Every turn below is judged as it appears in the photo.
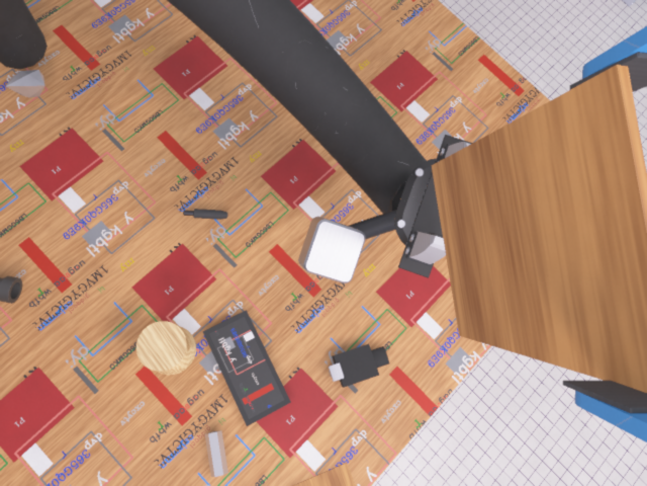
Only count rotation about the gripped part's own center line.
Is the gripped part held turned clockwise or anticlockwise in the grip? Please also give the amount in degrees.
10.7 degrees anticlockwise
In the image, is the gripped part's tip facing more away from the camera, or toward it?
Away
